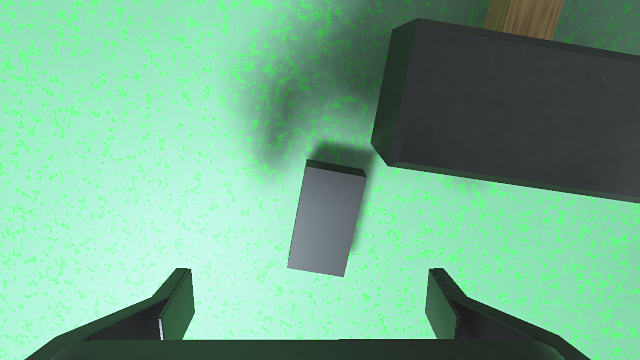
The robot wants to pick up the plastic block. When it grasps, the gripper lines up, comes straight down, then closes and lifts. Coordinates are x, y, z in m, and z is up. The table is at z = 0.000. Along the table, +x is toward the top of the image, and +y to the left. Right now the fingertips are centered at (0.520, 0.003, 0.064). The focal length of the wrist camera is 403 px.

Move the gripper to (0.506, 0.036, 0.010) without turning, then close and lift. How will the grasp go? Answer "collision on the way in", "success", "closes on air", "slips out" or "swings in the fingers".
collision on the way in

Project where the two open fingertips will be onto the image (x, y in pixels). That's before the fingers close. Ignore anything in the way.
(162, 258) and (334, 258)

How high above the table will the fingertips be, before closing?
0.010 m
